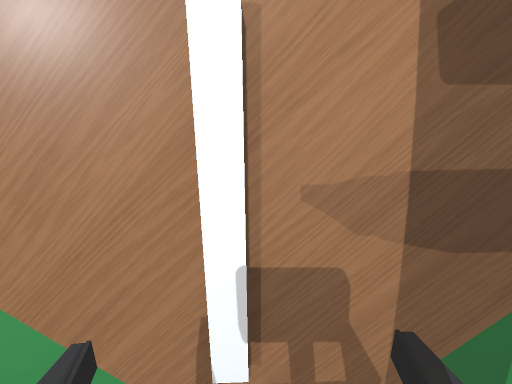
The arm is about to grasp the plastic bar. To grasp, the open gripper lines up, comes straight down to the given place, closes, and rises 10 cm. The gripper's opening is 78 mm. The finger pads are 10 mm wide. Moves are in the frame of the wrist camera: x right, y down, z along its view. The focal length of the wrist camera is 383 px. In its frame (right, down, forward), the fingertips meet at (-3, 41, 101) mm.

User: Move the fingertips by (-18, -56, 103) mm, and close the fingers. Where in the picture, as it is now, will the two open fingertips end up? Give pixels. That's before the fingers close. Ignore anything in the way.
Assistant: (143, 166) and (290, 163)

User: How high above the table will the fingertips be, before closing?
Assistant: 22 mm

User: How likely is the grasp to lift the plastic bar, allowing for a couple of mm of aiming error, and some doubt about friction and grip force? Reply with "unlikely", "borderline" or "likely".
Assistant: unlikely
